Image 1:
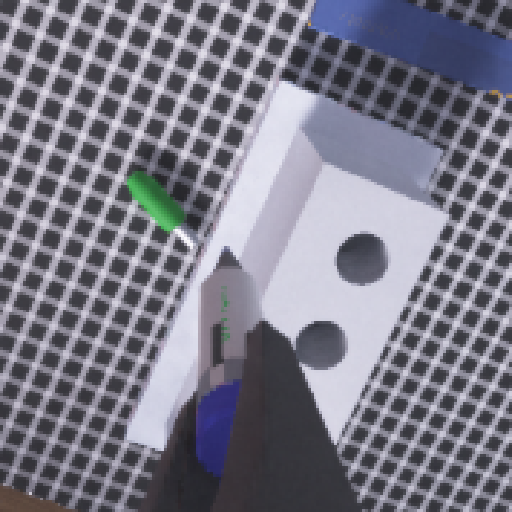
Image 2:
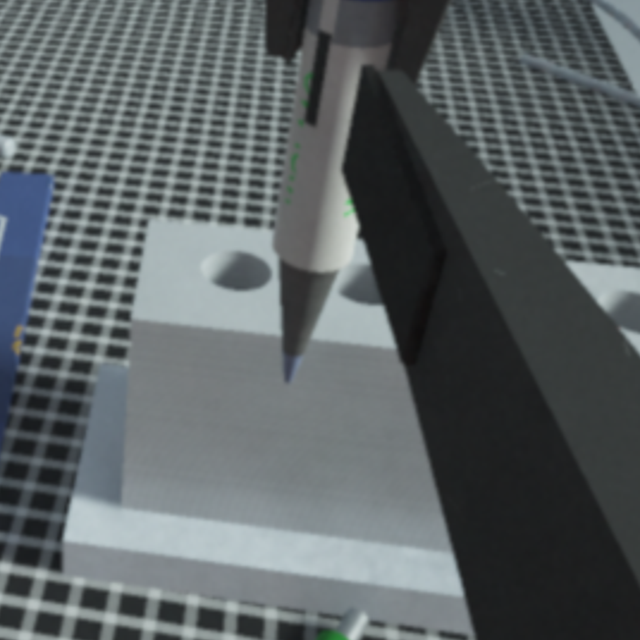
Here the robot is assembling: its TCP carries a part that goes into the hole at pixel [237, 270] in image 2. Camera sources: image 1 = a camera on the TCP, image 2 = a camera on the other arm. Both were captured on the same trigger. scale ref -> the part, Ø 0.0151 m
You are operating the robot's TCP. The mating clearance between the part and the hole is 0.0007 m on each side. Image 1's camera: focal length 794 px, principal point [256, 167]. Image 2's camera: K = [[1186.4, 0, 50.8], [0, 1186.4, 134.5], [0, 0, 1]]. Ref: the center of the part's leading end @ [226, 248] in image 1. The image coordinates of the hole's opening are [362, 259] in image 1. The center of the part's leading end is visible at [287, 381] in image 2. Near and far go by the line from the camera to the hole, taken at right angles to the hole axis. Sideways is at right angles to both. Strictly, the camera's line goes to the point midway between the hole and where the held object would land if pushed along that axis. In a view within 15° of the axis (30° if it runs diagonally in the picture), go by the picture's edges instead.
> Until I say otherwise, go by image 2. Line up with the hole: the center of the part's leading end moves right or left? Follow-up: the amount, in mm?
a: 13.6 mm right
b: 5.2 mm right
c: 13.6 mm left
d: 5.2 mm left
c

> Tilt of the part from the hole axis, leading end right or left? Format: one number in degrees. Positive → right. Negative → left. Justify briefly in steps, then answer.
Leading end at [287, 381]
50 mm back along its center line: [325, 172]
If it were straight, that would be at [316, 169]
The difference has a component of 8.9 px right
At about 5.58 px/mm, that's 8.9 / 5.58 = 1.6 mm
Its tail end leans asin(1.6 / 50) = 2° that way, so its leading end points left
=> -2

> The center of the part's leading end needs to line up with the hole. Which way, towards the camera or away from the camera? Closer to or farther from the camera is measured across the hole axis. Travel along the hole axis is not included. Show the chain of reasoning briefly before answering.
Image 2: leading end at [287, 381], hole at [237, 270]
Image 1: leading end at [226, 248], hole at [362, 259]
Let g be the gap along the axis, d the offset away from image 2's camera, and s the offset to the right in image 2
s ≈ 13.6 mm
In image 2 it looks -21.2 mm out along the axis: 0.82 g + 0.57 d - 0.02 s = -21.2
In image 1 it looks -32.0 mm across the axis (right is positive): 0.53 d - 0.85 s = -32.0
Solving: g = 1.3 mm, d = -38.6 mm
=> away

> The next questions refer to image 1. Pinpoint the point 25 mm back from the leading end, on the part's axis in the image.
[228, 282]

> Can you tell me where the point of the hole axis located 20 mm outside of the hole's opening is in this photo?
[378, 285]

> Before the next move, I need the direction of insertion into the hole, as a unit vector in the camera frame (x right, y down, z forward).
[-0.08, -0.23, 0.97]

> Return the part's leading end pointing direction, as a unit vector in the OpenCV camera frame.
[-0.06, -0.26, 0.96]

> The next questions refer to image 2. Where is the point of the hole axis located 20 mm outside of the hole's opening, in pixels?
[244, 197]

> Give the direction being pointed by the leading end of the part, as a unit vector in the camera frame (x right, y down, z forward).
[-0.04, 0.87, 0.49]

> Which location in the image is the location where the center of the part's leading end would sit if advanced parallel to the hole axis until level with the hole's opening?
[287, 385]

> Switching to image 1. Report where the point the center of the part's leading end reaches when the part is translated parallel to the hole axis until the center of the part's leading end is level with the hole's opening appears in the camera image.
[226, 246]
